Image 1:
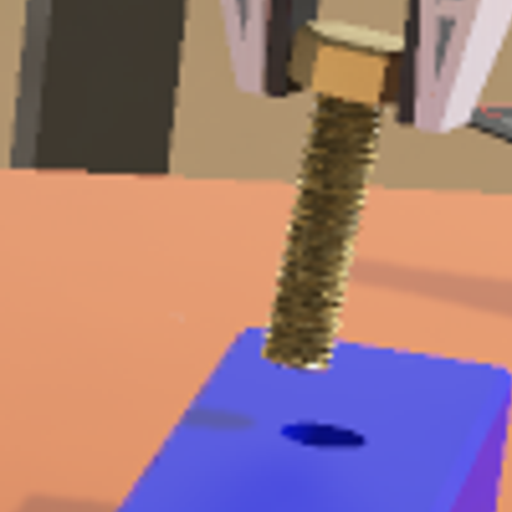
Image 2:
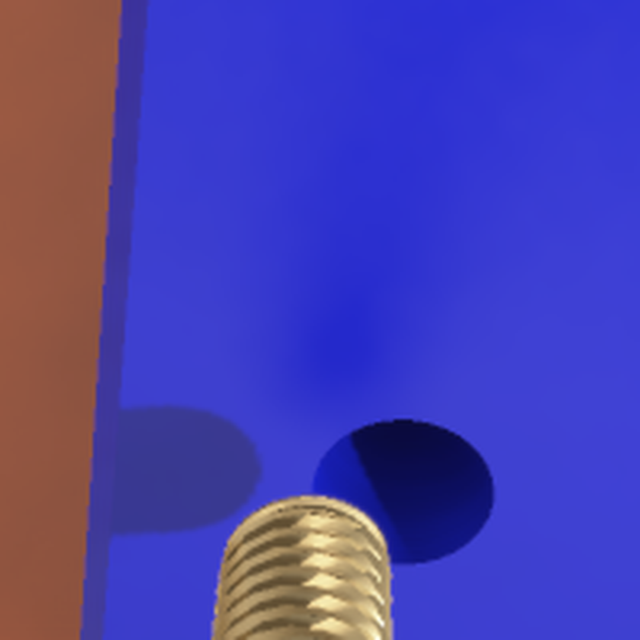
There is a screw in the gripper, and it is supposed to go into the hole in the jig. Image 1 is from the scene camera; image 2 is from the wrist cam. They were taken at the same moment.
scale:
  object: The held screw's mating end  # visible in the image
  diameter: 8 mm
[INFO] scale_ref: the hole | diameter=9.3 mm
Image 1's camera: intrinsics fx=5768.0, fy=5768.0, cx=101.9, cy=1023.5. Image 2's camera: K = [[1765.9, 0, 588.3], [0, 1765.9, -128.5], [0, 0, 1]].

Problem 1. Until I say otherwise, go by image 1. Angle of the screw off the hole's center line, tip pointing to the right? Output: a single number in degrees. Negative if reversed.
-5
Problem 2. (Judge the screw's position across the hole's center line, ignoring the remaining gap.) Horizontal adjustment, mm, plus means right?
4.1 mm
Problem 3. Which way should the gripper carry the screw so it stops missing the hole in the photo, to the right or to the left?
It should carry it to the right.
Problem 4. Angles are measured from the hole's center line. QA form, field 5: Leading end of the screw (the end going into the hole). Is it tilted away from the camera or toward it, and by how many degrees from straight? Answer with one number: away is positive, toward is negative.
-3°
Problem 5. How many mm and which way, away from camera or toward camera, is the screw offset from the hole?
2.3 mm away from the camera.
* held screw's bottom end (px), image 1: [294, 361]
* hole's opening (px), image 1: [323, 436]
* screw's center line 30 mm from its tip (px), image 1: [353, 87]
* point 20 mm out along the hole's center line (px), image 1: [346, 254]
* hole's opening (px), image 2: [403, 493]
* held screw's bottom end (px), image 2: [306, 559]
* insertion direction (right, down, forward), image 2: [-0.03, -0.37, 0.93]
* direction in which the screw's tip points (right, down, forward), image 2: [-0.11, -0.32, 0.94]
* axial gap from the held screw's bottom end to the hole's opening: 7.1 mm
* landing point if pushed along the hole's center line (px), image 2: [322, 457]
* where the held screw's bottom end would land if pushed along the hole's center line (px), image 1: [286, 425]
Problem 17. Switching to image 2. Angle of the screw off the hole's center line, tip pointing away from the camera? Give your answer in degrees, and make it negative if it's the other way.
3
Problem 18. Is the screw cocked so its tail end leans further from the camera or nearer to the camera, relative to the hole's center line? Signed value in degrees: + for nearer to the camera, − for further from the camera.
3
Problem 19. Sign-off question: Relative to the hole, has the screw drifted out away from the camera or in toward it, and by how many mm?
In toward the camera, 1.8 mm
